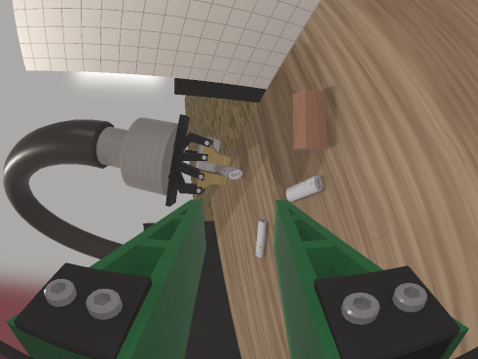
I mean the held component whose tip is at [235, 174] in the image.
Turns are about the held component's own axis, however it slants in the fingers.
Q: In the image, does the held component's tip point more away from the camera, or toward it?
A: Toward

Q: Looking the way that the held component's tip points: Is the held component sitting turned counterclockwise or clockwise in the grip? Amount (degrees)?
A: Clockwise, 24°

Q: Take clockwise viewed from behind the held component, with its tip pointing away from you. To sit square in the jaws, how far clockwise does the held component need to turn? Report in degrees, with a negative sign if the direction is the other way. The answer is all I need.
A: -24

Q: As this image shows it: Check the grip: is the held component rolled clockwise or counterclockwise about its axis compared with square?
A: Counterclockwise

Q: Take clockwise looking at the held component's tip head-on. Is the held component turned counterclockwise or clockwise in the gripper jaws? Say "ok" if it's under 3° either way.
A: Counterclockwise
